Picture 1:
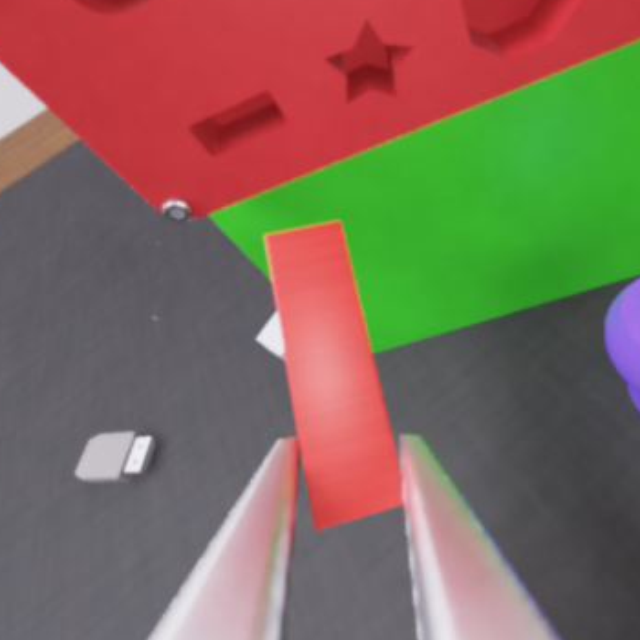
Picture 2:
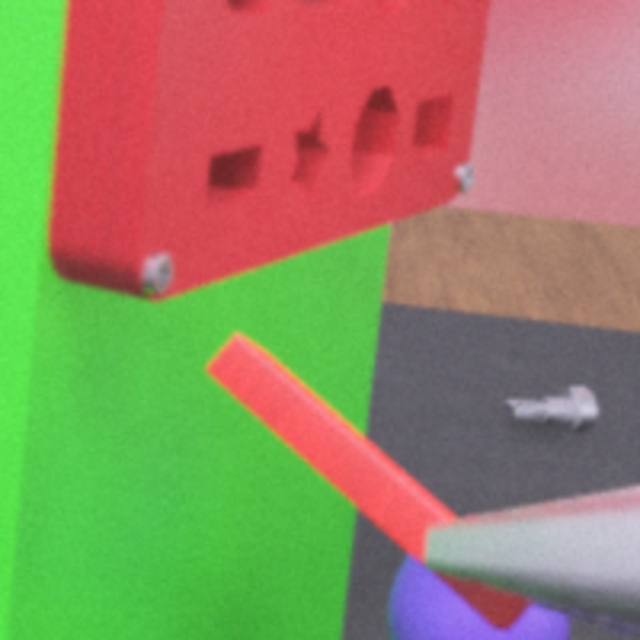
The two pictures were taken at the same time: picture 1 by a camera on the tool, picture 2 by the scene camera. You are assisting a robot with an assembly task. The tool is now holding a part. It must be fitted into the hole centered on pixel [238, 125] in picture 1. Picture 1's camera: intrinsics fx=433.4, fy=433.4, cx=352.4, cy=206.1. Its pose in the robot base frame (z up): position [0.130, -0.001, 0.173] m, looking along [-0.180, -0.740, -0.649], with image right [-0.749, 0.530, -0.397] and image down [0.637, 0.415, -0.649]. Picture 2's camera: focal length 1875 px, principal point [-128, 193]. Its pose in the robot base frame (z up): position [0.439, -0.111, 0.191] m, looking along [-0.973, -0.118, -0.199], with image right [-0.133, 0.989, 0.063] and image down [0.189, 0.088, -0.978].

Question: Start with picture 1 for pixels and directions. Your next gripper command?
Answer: Swing the part's rear end 13° left and 25° toward the camera, pivoting on its leading end. Turn it 24° counterclockwise, as seen from its rear end. Move the part 16.3 mm left and 26.8 mm toward the camera. Then slide it straight in.
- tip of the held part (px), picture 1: [303, 232]
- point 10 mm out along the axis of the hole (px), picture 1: [233, 153]
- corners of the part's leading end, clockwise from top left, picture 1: [264, 235], [340, 220], [339, 230], [267, 245]
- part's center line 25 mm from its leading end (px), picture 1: [324, 333]
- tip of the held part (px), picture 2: [234, 359]
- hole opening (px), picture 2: [234, 175]
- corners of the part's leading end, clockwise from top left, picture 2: [236, 333], [262, 349], [231, 384], [204, 370]
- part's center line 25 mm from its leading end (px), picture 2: [345, 458]
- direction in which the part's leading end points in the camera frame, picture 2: [-0.65, -0.61, 0.45]
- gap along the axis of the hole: 4.2 mm
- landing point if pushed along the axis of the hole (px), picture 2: [212, 354]
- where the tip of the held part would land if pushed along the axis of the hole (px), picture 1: [303, 221]
